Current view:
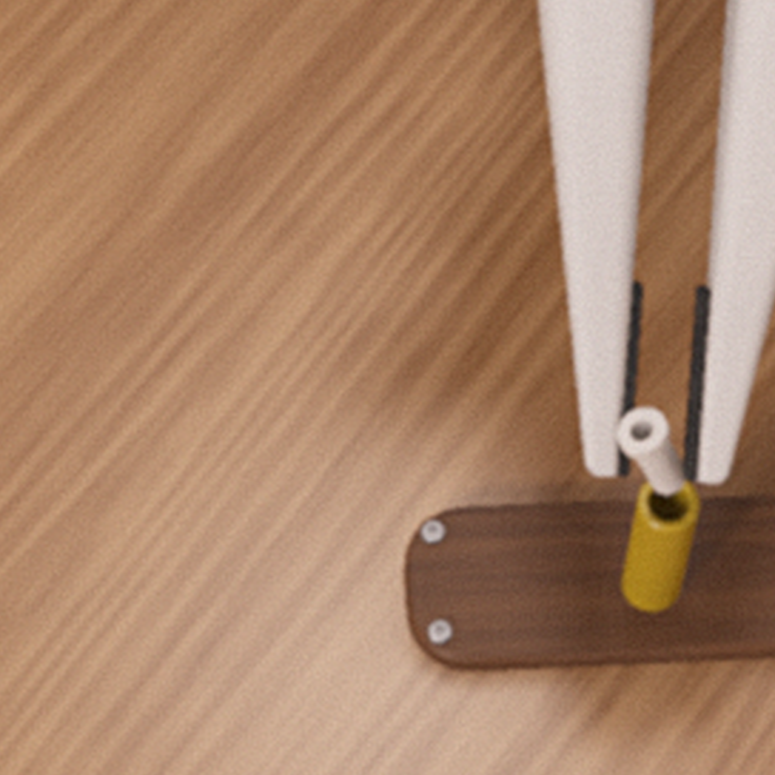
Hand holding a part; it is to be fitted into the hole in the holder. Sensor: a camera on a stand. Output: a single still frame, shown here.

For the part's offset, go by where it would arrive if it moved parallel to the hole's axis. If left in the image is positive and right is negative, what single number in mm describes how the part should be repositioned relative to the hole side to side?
-0.9 mm
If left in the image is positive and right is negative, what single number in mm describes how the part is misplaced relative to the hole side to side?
+0.9 mm
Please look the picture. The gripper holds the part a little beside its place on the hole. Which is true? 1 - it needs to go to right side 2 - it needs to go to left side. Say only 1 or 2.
1
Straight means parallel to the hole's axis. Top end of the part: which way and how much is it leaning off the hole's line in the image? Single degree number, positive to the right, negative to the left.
-21°
